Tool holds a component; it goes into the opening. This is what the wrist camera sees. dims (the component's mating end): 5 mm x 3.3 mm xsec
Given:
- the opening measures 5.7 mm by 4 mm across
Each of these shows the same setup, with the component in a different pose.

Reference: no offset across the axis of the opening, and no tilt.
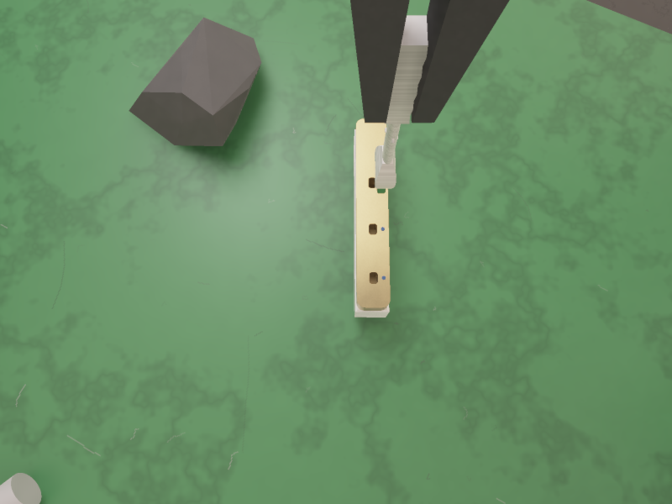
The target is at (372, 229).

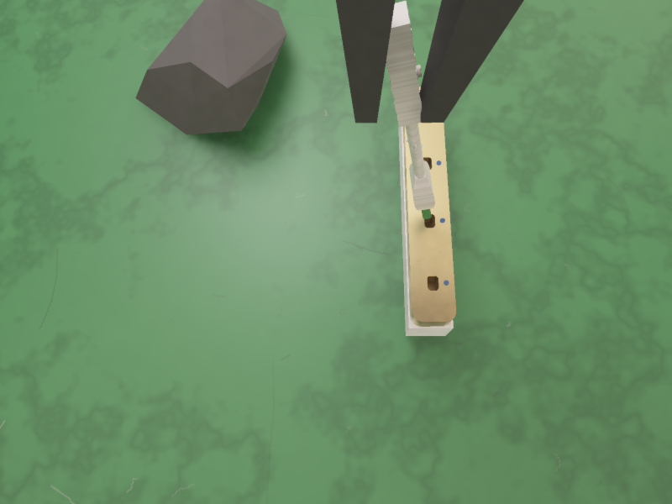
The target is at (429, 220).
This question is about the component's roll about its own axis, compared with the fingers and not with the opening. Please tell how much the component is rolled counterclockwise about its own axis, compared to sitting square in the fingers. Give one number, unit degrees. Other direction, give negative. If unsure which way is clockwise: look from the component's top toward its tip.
3
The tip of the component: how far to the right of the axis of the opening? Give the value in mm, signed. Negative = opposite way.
-1.9
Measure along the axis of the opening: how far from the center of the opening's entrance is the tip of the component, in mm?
5.0 mm

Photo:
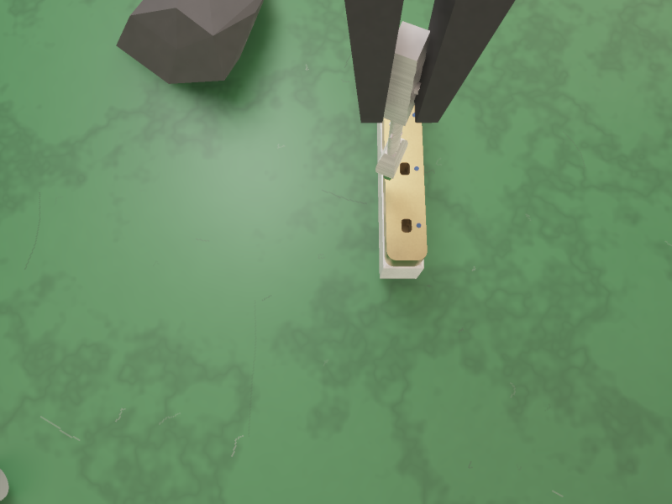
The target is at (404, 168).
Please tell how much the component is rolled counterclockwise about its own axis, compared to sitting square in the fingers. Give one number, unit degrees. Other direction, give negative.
-23
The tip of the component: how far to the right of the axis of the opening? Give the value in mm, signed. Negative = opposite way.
-5.6
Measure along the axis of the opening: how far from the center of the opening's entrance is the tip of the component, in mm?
10.4 mm

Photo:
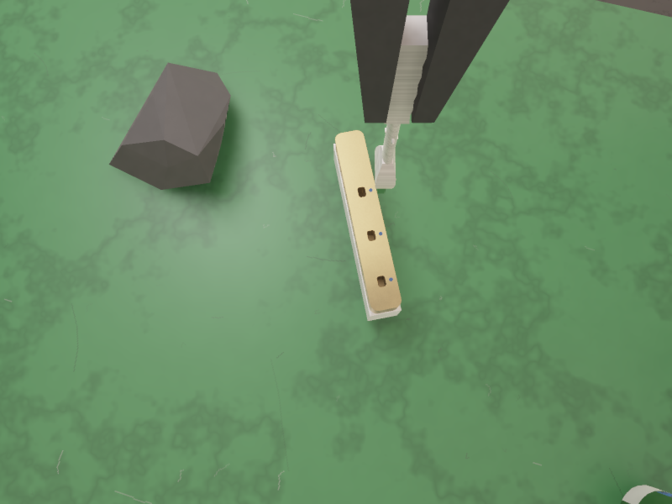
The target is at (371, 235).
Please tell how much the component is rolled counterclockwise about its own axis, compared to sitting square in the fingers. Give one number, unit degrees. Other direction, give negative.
0
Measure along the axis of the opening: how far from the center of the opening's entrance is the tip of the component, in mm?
66.3 mm

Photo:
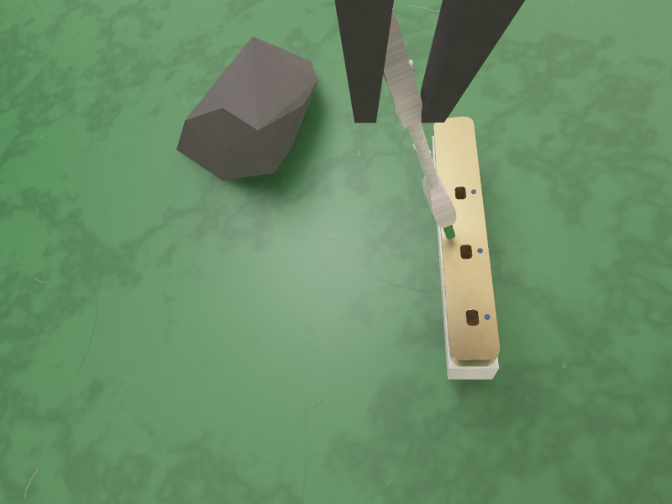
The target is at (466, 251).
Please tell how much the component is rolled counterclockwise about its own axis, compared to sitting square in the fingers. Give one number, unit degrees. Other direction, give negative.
11
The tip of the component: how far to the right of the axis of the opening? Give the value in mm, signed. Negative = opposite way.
-6.3
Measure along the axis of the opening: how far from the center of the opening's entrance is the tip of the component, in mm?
3.5 mm

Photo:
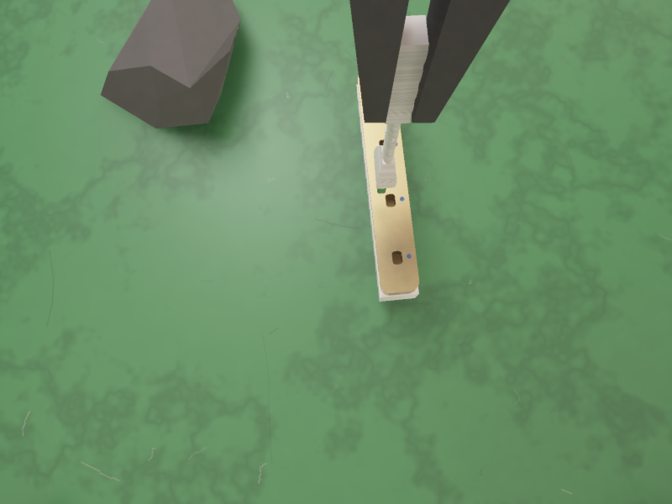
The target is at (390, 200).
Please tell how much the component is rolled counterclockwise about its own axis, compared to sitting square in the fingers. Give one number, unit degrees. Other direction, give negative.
3
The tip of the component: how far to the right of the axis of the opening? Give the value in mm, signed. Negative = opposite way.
-4.3
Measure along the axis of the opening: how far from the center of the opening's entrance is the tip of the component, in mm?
17.6 mm

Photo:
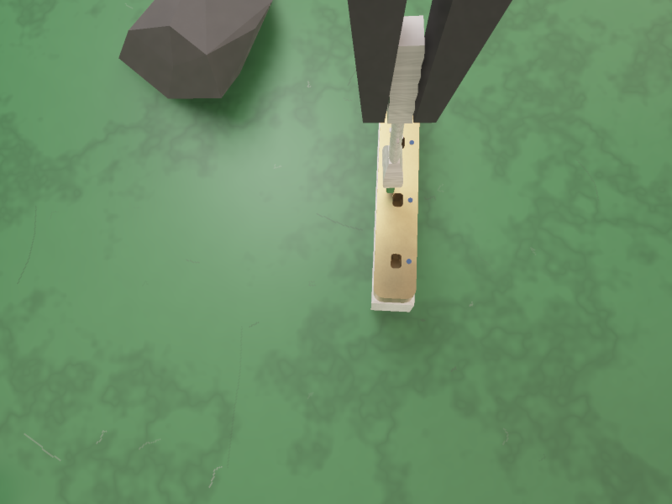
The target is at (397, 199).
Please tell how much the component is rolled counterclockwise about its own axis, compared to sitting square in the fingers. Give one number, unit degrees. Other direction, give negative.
0
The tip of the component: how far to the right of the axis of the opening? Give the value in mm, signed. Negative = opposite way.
-3.8
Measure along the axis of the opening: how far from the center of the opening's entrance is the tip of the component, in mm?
3.6 mm

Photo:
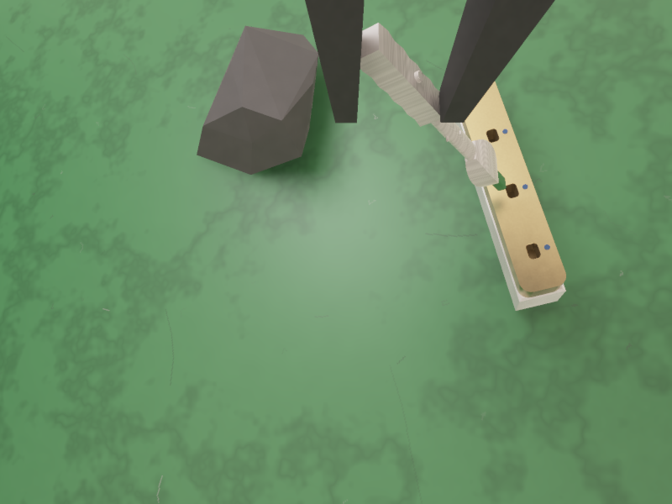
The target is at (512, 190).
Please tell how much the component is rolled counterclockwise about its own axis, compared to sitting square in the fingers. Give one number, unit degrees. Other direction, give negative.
-1
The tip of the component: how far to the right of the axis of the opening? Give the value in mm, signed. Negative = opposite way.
-4.1
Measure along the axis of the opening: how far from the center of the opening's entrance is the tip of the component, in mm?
9.8 mm
